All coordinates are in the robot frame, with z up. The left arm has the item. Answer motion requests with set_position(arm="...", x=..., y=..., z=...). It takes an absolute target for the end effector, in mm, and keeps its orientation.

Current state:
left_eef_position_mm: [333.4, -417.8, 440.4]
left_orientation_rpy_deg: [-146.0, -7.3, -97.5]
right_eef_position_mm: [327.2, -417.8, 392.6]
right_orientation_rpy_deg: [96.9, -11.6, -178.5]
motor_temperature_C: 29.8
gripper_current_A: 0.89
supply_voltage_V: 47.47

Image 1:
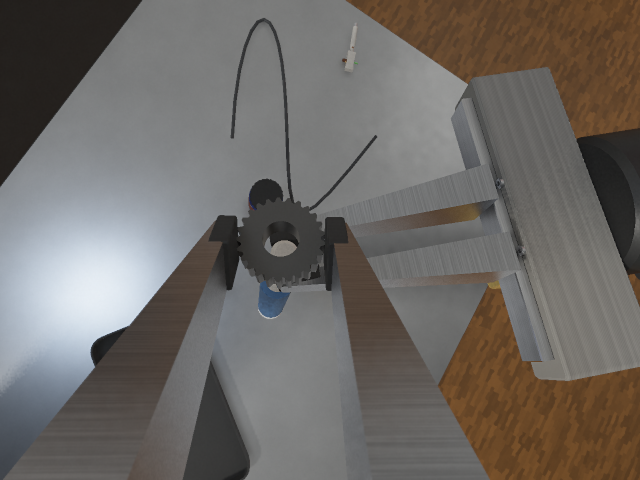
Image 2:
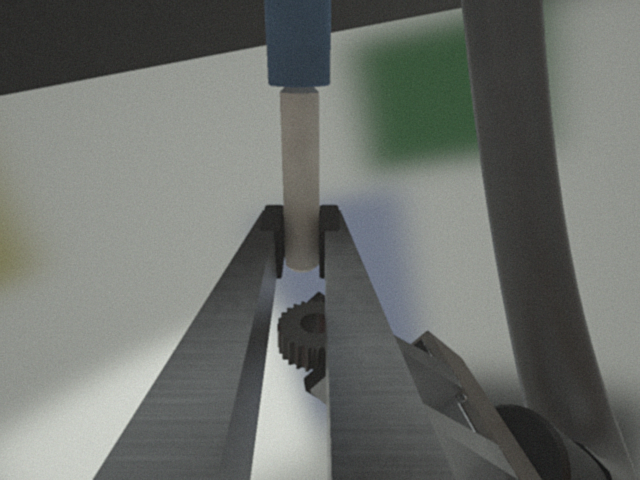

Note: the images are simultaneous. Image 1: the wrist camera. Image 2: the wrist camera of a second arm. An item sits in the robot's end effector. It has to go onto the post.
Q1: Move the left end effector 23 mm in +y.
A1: set_position(arm="left", x=333.4, y=-394.8, z=440.4)
